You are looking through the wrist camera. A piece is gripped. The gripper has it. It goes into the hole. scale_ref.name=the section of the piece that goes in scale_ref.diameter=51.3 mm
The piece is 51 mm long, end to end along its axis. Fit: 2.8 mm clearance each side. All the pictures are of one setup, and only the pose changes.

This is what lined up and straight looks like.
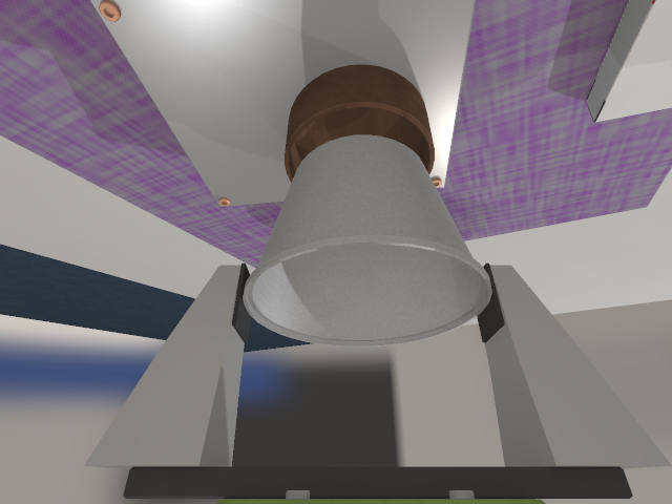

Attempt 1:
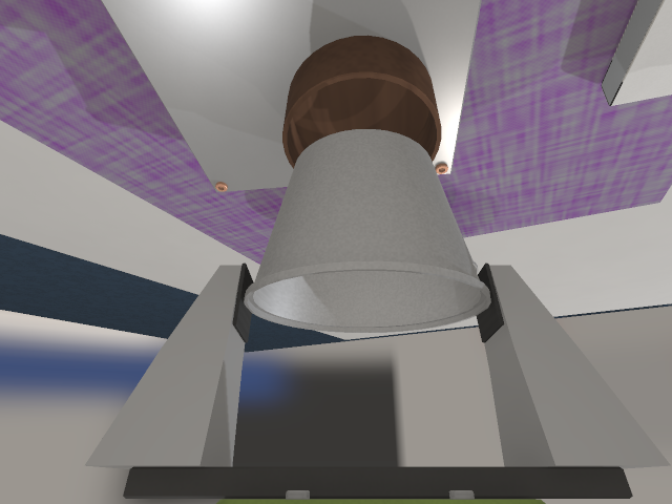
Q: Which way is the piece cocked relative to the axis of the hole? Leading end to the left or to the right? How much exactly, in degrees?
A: right, 1 degree

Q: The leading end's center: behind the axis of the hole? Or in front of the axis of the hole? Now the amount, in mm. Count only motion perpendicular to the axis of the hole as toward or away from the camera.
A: behind, 3.7 mm

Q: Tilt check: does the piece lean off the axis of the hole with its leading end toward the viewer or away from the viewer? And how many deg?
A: toward, 10 degrees
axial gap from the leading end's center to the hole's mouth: 12.0 mm

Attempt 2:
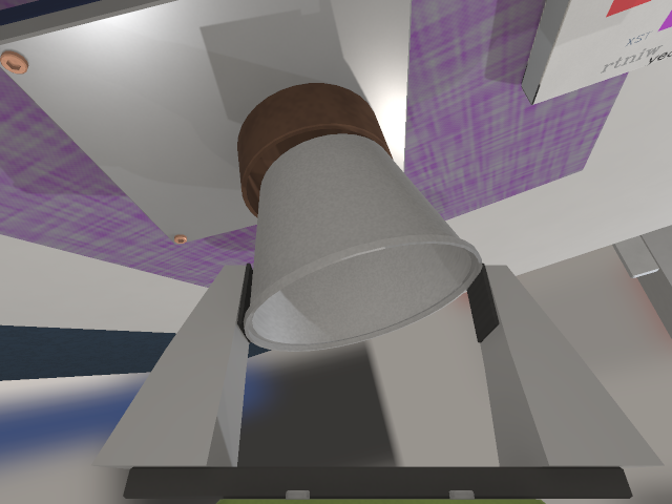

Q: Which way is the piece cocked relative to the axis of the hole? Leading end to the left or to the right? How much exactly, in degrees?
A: left, 2 degrees

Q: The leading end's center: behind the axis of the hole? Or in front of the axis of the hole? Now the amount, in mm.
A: in front, 2.5 mm

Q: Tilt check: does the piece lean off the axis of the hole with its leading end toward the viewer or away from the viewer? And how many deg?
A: toward, 2 degrees
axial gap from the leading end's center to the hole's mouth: 2.6 mm

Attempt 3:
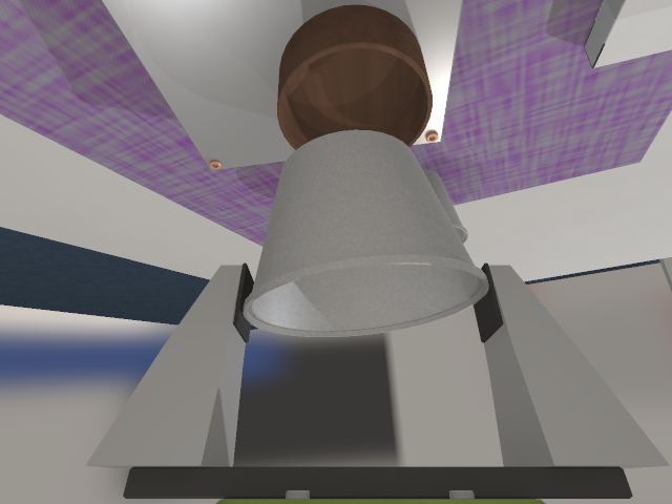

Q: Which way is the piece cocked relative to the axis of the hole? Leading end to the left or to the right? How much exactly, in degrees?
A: left, 2 degrees

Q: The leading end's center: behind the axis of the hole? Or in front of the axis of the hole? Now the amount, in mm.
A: behind, 7.1 mm

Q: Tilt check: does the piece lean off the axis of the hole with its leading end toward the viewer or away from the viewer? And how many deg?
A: toward, 4 degrees
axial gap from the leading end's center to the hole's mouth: 24.4 mm

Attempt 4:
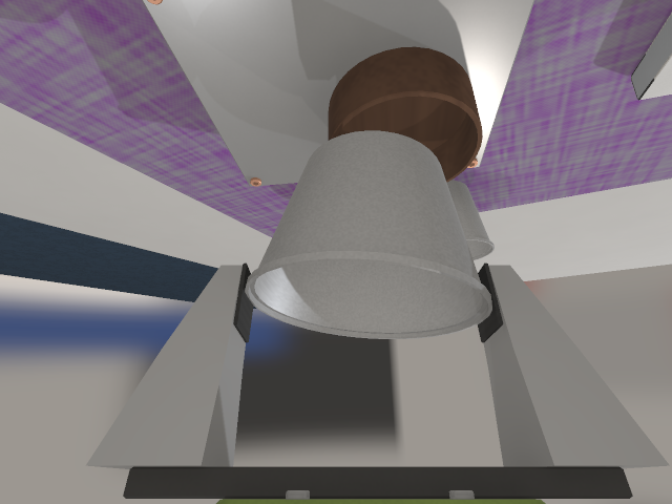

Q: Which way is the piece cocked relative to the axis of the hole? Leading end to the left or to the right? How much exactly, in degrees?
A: right, 6 degrees

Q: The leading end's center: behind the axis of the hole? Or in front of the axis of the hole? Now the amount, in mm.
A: in front, 3.9 mm

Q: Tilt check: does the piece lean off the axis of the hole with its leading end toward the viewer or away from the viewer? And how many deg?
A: away, 1 degree
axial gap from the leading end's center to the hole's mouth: 14.1 mm

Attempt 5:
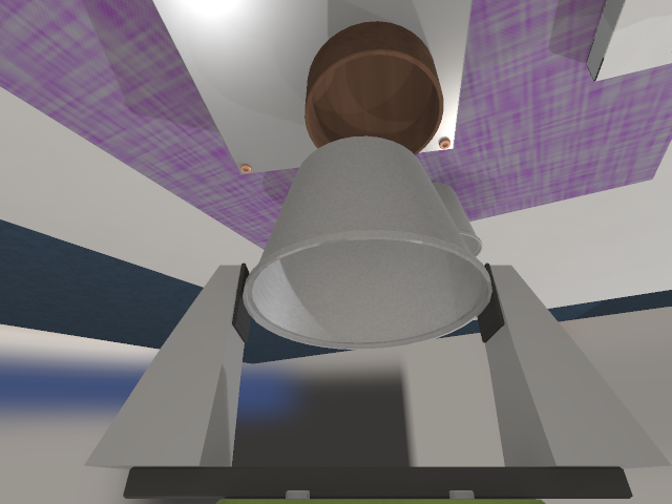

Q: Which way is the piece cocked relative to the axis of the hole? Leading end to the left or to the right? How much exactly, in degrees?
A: 0 degrees

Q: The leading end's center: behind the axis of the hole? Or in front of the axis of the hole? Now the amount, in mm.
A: behind, 4.4 mm

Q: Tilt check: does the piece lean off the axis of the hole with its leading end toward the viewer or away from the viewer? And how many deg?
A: 0 degrees
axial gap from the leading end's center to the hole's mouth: 37.2 mm

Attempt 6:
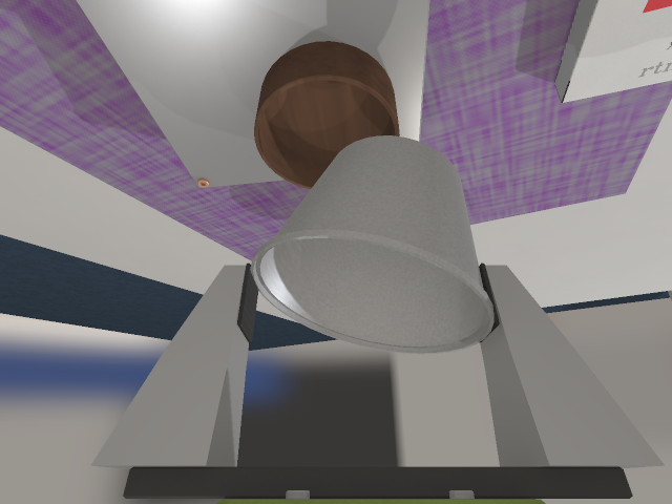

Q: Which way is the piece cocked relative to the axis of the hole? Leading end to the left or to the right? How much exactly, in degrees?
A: right, 15 degrees

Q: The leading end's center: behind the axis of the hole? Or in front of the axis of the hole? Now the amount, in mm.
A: behind, 4.0 mm
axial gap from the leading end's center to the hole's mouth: 24.0 mm

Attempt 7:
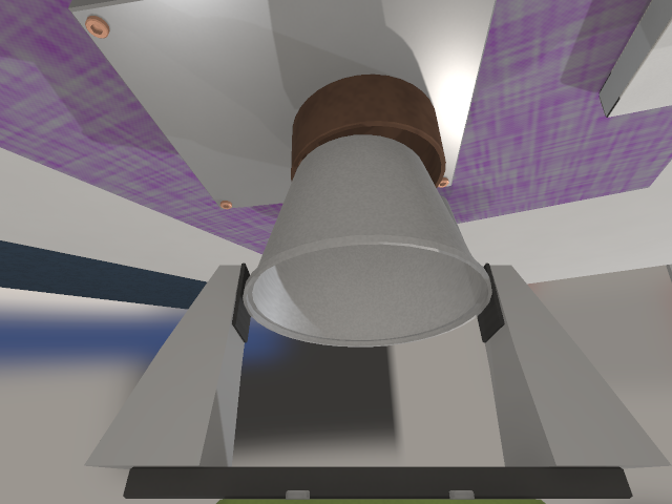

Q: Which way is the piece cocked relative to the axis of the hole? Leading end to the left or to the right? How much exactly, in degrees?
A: right, 1 degree

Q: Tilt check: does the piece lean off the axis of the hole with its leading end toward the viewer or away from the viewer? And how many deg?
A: away, 6 degrees
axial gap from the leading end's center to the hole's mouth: 3.5 mm
